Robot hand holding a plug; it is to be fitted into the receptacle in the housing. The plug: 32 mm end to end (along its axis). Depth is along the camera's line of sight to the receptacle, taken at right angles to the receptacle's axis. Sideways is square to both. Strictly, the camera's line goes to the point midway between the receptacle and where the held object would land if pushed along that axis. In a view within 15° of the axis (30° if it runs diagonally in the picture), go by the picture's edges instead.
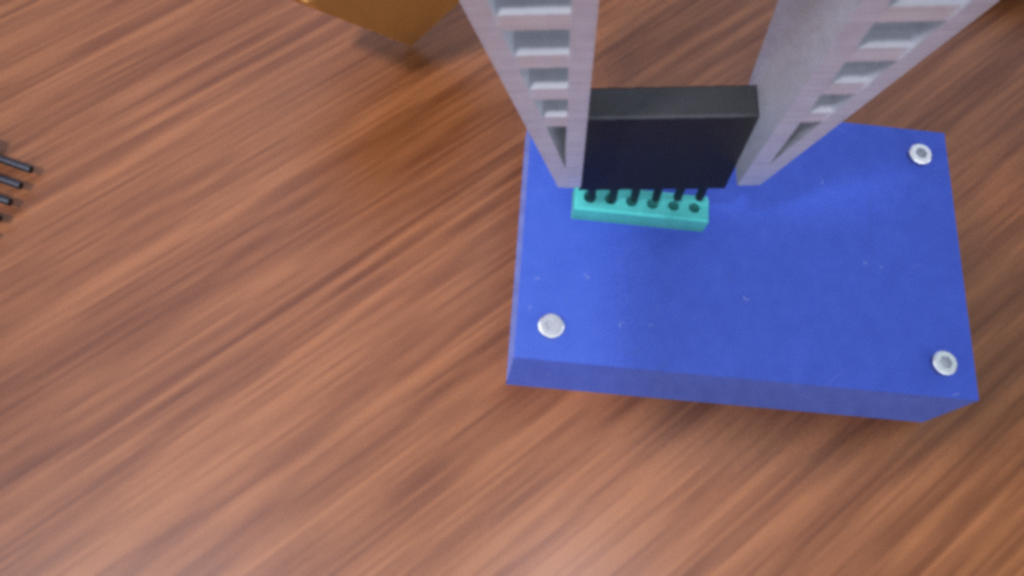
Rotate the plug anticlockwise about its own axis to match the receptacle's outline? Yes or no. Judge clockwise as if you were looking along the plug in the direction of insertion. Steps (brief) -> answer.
Across its tip, its midline runs from [588, 198] to [702, 197]
Matched to the receptacle, that would run from [588, 195] to [702, 200]
So it's rolled about 4° anticlockwise
Answer: No
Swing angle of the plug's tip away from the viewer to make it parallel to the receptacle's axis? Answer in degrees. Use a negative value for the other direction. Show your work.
If it were straight, the plug would be seen about 30° from end-on
It's seen about 23° from end-on
Its upper end leans 30 - 23 = 7° toward the viewer, so its tip points away from the viewer
Answer: -7
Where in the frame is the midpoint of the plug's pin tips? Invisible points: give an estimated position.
[645, 198]
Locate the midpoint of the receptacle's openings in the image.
[642, 201]
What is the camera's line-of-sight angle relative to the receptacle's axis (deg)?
30
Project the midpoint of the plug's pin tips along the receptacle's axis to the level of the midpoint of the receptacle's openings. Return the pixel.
[643, 201]
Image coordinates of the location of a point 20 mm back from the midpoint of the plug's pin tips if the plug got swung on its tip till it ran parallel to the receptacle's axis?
[677, 133]
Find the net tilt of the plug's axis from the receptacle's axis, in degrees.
8
